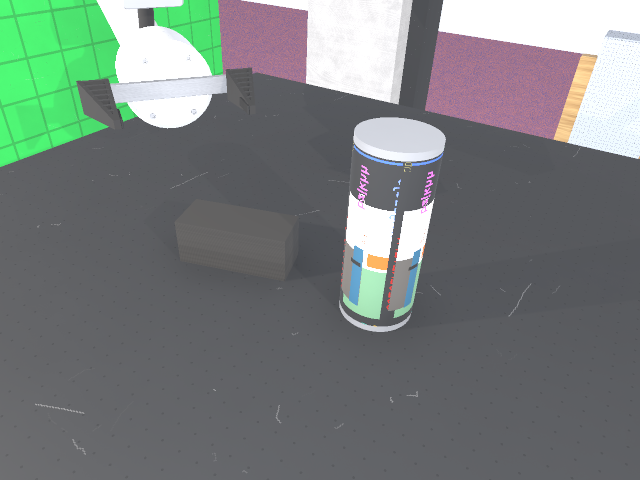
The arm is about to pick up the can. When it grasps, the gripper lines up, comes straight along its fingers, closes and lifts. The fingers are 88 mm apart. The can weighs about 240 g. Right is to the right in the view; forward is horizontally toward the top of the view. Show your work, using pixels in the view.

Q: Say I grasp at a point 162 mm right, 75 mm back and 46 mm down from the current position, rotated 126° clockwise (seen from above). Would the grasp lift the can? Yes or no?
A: Open fingertips: [418, 277] and [424, 203]
Their height above the table: 67 mm
Way in: clear.
The fingers overlap it by 3 mm from their tips.
They only catch its edge, so the first finger pushes it aside.
Answer: No
